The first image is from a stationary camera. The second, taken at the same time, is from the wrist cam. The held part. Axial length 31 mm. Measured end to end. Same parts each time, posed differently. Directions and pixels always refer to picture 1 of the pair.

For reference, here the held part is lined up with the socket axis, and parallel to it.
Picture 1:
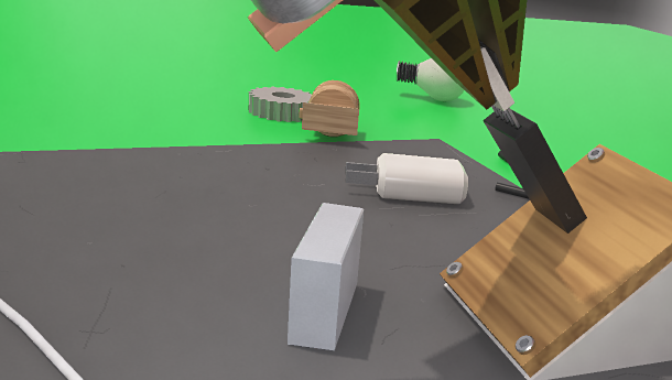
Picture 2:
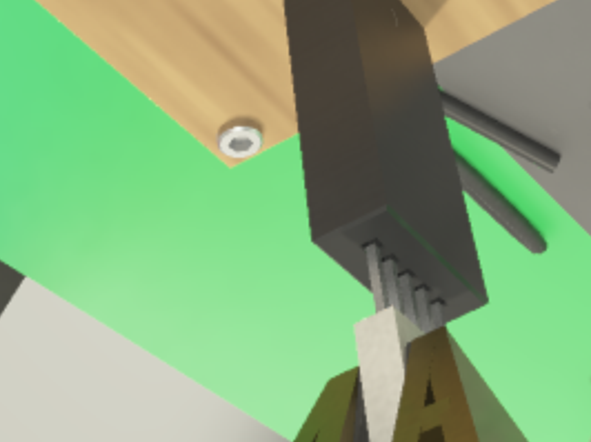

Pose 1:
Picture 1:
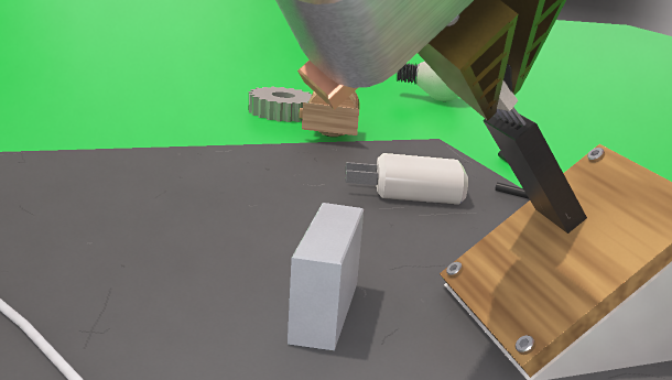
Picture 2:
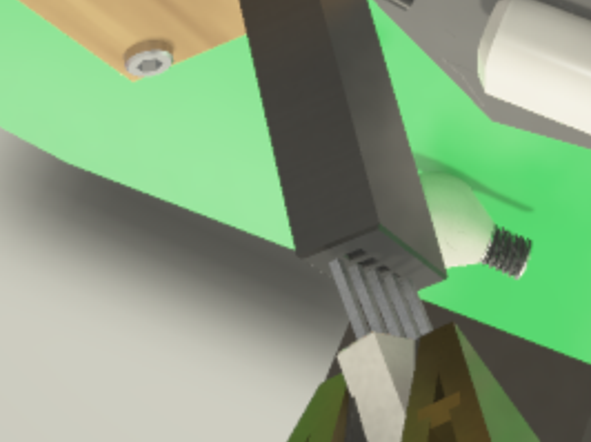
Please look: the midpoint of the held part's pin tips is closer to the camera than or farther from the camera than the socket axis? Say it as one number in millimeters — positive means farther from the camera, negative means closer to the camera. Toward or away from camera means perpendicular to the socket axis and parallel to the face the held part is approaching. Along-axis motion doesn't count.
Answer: -2

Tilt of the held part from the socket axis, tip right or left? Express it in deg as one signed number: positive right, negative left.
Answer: 6.6

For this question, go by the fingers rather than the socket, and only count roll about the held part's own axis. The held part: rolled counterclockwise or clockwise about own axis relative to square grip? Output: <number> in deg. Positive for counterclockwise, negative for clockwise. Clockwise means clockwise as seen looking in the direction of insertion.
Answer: 5.5

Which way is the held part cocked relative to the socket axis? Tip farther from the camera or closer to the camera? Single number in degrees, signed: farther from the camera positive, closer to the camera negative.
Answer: 2.9
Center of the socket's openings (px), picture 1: [508, 121]
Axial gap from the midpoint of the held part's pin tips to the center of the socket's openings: 1 mm

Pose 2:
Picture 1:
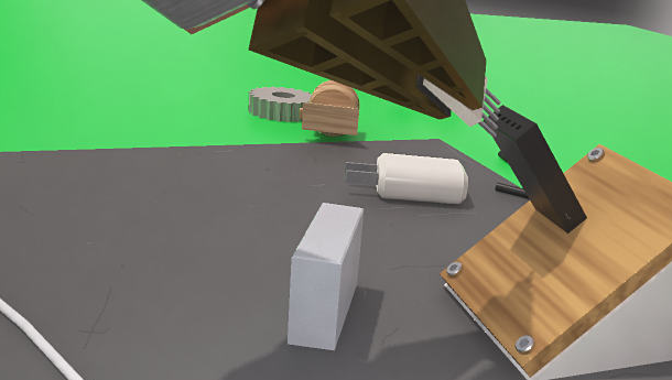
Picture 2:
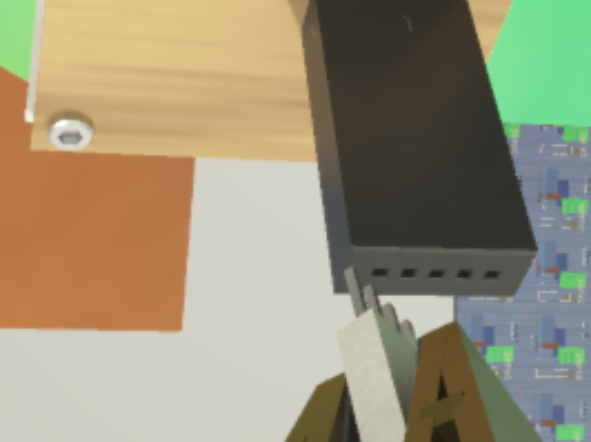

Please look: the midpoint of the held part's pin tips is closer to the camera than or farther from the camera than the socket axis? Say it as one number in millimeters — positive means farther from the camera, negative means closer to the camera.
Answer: -10

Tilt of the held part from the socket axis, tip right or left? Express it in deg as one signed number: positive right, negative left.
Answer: 13.8

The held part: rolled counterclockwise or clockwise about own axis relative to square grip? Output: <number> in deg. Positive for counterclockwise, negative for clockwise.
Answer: 3.3

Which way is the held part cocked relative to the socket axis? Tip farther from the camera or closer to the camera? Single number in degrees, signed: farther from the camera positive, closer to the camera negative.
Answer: 3.5
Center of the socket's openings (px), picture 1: [508, 121]
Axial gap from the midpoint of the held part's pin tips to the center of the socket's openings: 8 mm
